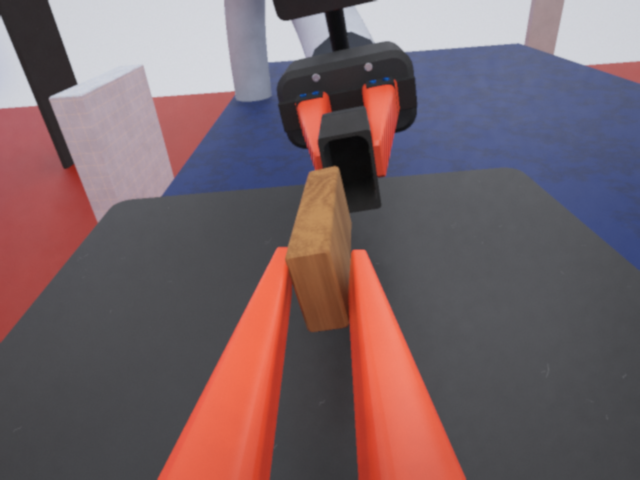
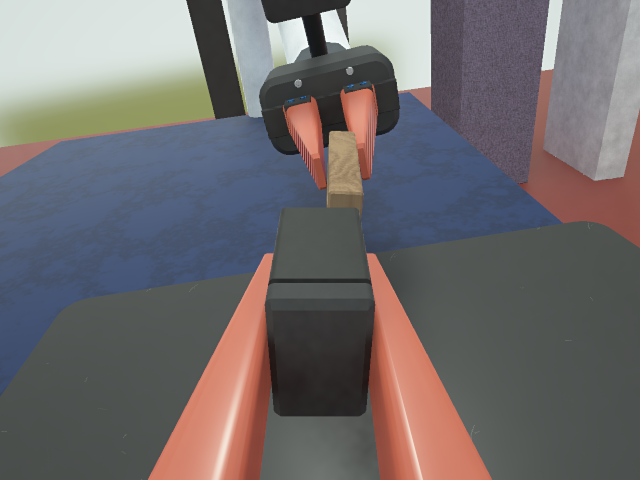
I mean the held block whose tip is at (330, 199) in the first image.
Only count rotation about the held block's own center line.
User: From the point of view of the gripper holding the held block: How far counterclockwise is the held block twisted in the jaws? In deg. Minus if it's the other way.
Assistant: 15
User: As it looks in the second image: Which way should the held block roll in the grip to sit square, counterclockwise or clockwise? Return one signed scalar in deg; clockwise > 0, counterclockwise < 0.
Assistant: -15
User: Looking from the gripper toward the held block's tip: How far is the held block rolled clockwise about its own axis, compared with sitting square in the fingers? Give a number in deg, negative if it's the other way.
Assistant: -15
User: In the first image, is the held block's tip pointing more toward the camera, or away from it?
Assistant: Away
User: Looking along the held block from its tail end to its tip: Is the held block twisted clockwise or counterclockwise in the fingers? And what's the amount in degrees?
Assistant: 15° counterclockwise
